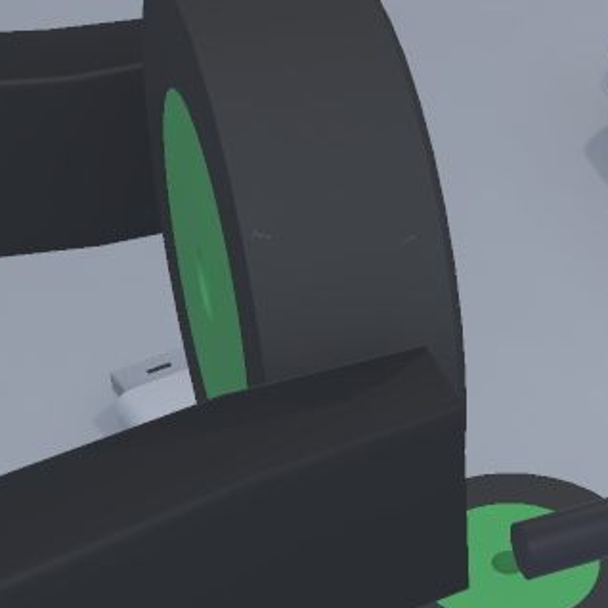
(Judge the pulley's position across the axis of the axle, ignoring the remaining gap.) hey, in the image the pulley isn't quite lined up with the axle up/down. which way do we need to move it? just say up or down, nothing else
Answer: down
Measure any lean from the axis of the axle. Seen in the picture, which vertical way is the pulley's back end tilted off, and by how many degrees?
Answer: Up, 4°
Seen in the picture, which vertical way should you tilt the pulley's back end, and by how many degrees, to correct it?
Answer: Down, 4°
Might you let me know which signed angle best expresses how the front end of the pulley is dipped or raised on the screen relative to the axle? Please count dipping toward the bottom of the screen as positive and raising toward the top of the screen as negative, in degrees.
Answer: +4°
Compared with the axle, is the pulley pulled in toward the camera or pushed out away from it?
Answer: Pushed out
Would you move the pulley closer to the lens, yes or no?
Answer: Yes
